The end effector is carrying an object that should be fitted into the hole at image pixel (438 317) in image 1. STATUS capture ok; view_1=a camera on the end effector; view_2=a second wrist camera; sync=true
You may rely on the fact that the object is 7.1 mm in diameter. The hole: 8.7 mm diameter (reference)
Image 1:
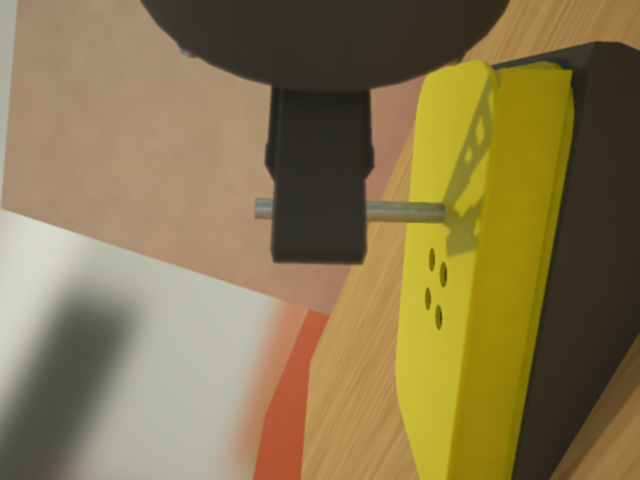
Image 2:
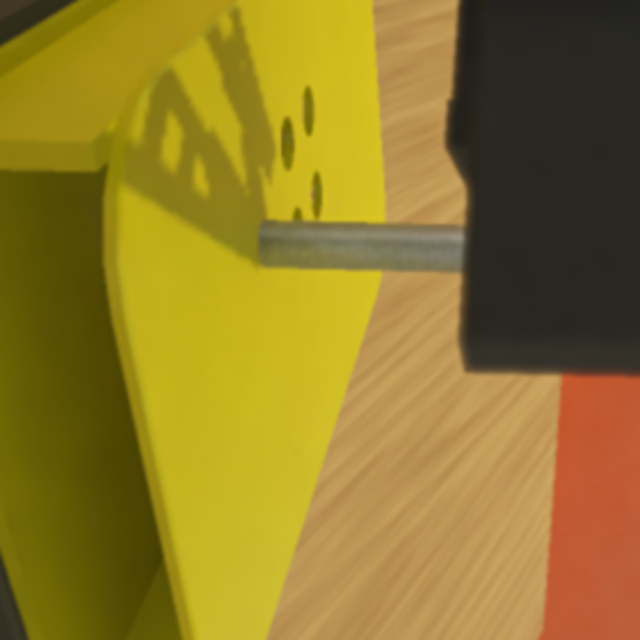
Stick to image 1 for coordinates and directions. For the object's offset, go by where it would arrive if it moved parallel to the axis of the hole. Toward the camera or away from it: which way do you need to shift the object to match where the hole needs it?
Away

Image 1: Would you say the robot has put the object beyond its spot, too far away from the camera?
No

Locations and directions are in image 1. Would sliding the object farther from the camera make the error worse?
No

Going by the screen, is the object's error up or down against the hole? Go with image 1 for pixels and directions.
The error is up on the screen.

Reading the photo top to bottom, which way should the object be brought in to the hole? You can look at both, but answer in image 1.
Toward the bottom

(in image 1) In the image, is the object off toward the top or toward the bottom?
Top
